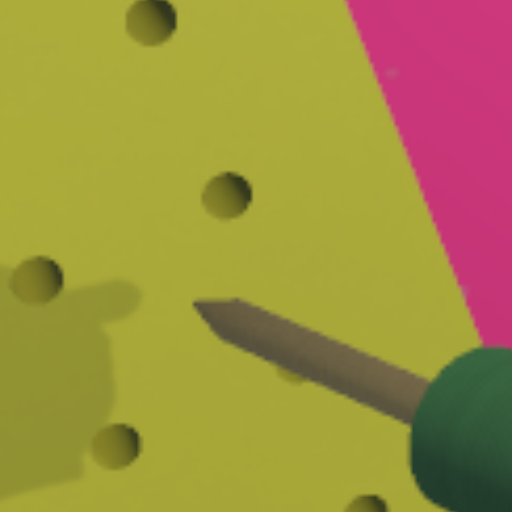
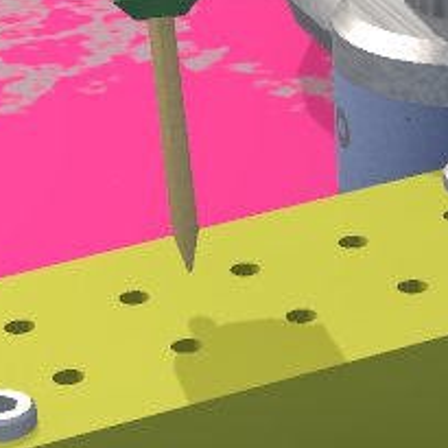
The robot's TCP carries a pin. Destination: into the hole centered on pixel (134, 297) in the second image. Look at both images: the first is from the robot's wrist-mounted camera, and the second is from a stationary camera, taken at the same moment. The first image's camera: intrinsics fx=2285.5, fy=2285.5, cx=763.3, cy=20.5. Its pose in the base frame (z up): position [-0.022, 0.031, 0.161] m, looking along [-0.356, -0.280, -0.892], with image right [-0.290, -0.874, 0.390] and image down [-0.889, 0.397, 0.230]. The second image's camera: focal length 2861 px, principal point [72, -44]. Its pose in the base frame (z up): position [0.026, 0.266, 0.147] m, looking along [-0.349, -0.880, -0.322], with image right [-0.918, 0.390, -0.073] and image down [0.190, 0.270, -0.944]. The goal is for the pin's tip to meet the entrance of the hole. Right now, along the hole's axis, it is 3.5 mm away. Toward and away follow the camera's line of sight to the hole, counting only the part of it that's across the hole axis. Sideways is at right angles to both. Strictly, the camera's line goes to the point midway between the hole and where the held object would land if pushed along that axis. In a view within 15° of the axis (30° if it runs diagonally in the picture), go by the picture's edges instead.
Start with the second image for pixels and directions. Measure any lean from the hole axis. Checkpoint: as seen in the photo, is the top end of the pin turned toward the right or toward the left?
left
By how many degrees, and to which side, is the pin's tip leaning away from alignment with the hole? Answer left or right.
3 degrees, right
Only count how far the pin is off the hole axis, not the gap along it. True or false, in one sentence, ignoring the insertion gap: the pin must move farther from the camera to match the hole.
True, it must move farther from the camera.
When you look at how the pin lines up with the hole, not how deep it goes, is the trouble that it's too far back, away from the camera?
No
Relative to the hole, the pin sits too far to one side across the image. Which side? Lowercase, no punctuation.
right
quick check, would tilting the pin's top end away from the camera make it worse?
yes
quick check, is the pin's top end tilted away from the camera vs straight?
yes
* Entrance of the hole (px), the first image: [227, 196]
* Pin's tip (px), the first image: [195, 304]
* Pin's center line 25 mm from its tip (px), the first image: [449, 416]
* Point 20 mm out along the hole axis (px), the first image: [292, 304]
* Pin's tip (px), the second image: [190, 271]
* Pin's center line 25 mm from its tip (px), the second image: [160, 21]
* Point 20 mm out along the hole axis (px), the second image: [120, 112]
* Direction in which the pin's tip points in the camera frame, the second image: [0.11, 0.99, -0.07]
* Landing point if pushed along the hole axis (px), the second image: [192, 304]
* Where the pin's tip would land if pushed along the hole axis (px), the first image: [186, 285]
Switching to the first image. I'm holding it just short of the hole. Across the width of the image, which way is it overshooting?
To the left.
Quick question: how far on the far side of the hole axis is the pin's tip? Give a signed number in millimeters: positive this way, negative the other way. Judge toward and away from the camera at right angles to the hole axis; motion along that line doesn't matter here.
+4
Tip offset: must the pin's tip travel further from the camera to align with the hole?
No
